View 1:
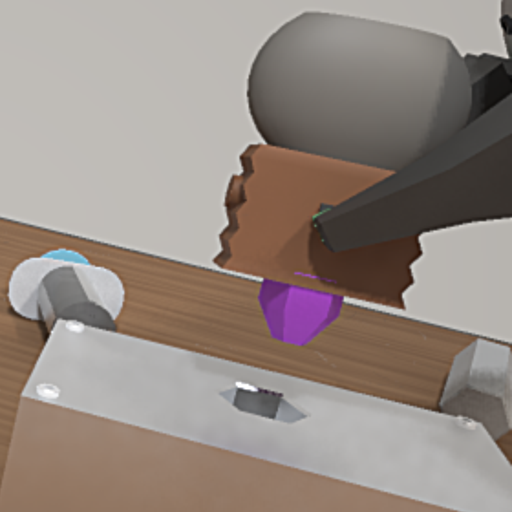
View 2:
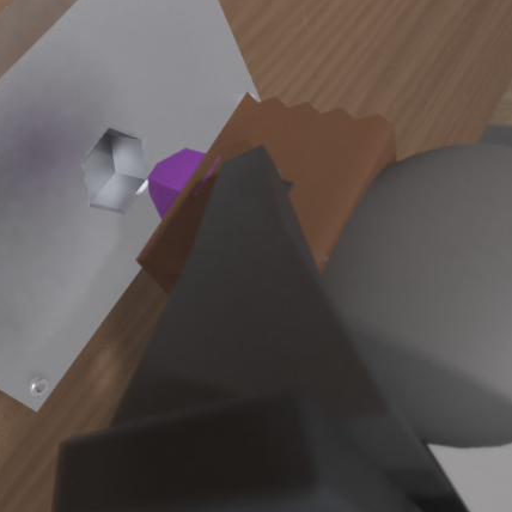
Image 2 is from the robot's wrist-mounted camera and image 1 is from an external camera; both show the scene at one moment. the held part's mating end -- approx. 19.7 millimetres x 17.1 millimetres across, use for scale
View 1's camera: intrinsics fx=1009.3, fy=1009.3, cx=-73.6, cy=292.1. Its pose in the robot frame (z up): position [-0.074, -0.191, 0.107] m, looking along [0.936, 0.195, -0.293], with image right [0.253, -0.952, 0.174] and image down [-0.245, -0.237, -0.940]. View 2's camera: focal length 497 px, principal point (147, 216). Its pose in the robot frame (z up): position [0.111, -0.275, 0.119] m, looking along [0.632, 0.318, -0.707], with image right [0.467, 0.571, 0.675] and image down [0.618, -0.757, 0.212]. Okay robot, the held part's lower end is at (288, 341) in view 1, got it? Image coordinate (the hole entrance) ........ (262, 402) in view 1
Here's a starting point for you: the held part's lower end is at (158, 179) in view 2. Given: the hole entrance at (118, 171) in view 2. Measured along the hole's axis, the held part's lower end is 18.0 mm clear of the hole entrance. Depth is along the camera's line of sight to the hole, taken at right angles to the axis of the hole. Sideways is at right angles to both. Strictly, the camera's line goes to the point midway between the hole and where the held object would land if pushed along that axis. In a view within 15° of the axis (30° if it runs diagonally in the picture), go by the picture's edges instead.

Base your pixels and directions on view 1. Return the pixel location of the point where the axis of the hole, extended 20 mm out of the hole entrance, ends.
(284, 329)

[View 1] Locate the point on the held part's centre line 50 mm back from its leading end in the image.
(344, 140)

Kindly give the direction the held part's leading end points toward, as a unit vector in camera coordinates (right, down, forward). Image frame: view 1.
[-0.21, 0.96, 0.16]

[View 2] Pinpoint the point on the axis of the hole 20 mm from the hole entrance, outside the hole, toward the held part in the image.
(172, 183)

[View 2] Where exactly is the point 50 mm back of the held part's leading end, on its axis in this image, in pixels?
(379, 253)

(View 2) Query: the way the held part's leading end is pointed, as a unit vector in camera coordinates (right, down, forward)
[-0.73, -0.30, 0.61]

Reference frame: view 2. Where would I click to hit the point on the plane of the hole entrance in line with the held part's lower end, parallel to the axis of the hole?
(109, 168)

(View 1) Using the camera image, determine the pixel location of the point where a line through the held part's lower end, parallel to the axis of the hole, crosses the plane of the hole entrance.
(268, 407)

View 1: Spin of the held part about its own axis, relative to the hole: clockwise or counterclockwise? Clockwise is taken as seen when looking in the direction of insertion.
Counterclockwise

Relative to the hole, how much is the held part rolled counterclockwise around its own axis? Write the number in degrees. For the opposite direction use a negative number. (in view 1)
4.6

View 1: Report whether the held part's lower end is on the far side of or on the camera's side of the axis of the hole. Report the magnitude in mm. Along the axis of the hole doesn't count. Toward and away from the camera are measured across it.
Camera's side, 2.4 mm

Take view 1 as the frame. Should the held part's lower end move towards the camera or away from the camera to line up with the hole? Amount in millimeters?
Away, 2.4 mm

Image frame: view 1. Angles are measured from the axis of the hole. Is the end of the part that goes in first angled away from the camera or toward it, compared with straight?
toward

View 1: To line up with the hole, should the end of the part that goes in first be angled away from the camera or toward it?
away

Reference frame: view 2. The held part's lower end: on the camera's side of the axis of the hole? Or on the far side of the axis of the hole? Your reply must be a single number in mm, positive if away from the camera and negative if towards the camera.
-3.0

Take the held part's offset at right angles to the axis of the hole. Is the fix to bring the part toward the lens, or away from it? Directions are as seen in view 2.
Away from the lens, 3.0 mm.
